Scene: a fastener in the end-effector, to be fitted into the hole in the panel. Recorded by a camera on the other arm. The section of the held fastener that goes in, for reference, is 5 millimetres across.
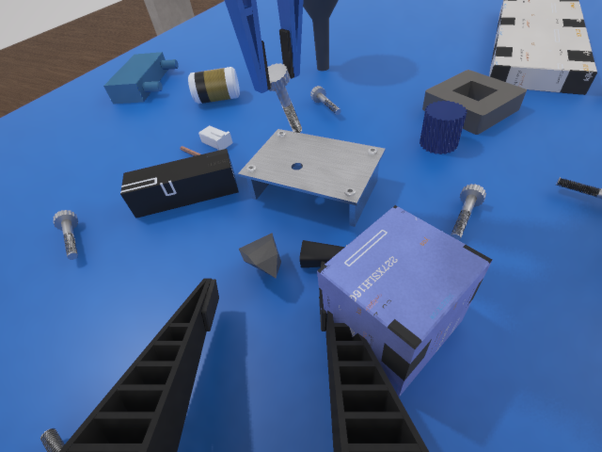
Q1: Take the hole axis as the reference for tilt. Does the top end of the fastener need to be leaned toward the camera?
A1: No
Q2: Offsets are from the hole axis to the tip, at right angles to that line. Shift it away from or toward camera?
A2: Toward
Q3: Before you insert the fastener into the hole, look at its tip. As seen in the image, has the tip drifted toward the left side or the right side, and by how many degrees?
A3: The right side, 12.1 degrees
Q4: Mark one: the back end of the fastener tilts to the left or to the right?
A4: left
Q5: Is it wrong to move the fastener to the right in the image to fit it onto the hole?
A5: Yes
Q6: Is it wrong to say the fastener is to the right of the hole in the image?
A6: No
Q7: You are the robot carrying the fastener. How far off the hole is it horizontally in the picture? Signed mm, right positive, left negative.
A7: +3 mm
